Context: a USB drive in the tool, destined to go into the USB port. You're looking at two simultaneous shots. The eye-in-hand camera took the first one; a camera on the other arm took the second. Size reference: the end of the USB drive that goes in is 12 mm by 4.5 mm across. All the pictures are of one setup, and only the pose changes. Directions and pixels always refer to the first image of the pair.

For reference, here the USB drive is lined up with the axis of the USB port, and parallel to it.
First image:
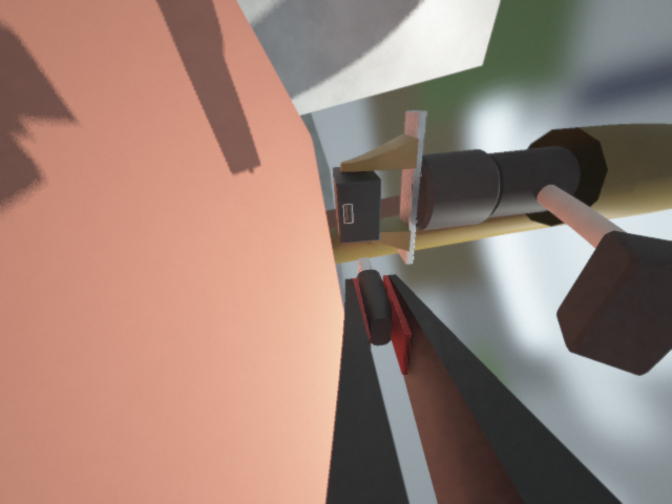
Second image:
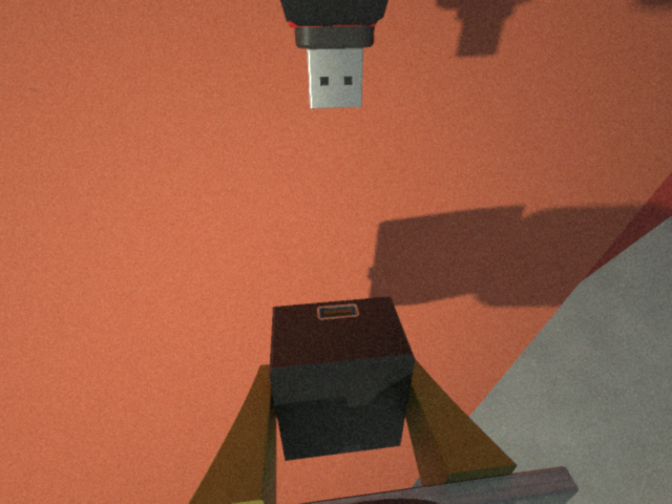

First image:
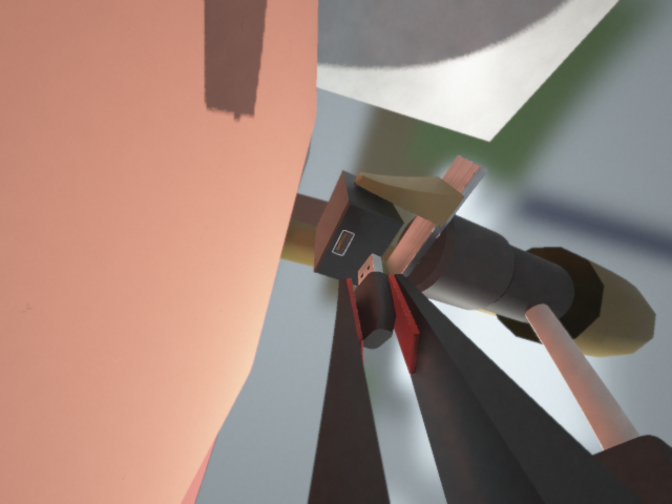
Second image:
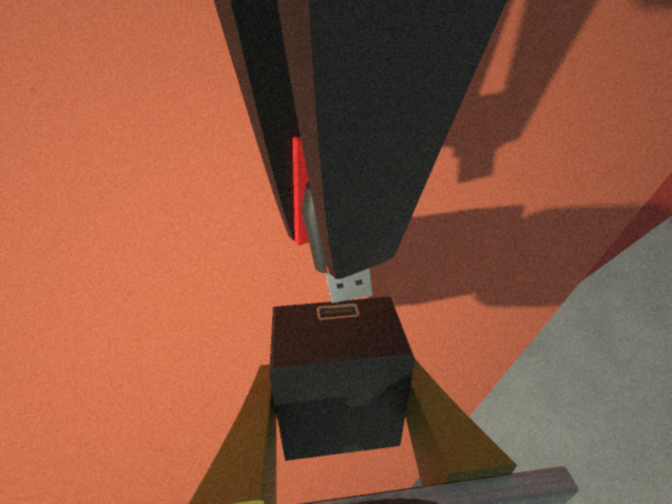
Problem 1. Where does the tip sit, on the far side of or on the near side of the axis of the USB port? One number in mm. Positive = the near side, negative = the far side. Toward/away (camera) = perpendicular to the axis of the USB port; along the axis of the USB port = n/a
-3
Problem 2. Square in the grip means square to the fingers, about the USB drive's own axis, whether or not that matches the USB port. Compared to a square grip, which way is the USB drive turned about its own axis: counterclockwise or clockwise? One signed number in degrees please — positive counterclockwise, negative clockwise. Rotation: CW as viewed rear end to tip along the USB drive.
-29
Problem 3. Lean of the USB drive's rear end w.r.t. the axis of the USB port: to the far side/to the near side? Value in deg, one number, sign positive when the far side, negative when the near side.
+6
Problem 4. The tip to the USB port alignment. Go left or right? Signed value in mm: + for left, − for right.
+10
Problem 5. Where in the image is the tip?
(369, 264)
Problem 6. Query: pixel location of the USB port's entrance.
(343, 243)
